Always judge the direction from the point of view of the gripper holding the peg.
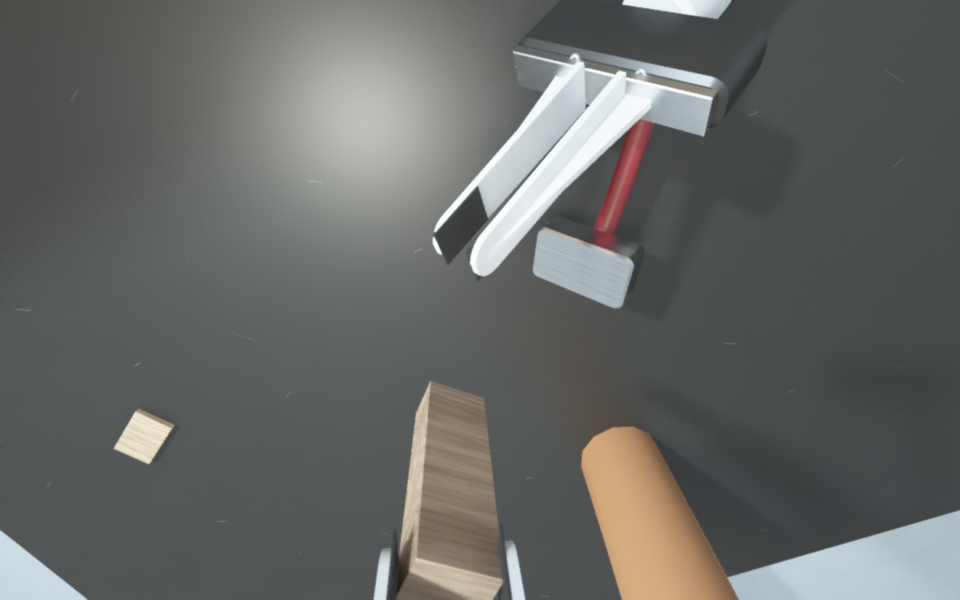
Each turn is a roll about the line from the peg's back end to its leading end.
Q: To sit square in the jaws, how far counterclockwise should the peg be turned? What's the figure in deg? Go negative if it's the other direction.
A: 22

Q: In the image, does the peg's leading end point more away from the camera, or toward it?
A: away
